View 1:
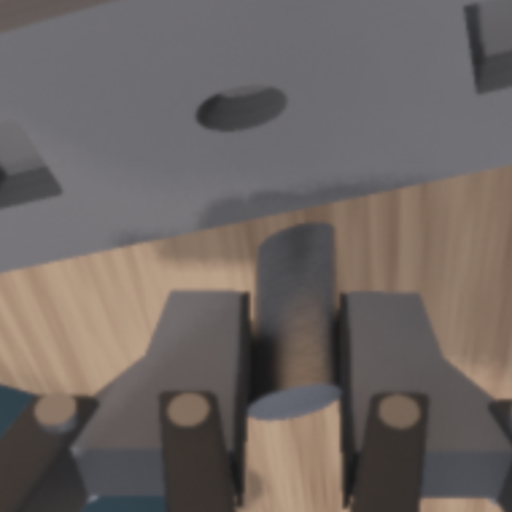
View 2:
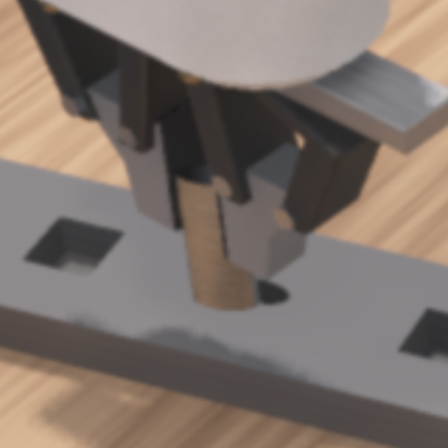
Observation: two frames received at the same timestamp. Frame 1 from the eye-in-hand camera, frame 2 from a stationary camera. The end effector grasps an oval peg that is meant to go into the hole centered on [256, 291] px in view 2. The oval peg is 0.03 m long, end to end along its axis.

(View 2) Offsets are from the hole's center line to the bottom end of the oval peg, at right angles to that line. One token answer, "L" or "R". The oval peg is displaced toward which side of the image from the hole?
L
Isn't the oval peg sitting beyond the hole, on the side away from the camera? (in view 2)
No
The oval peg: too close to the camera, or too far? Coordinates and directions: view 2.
Too close
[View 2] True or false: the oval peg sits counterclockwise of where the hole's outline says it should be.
True.
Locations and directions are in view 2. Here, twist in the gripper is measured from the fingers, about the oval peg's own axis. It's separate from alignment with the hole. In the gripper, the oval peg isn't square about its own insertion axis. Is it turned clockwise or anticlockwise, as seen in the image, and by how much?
anticlockwise, 27°
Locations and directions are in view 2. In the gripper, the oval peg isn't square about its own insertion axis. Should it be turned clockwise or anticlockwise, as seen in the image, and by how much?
clockwise, 27°
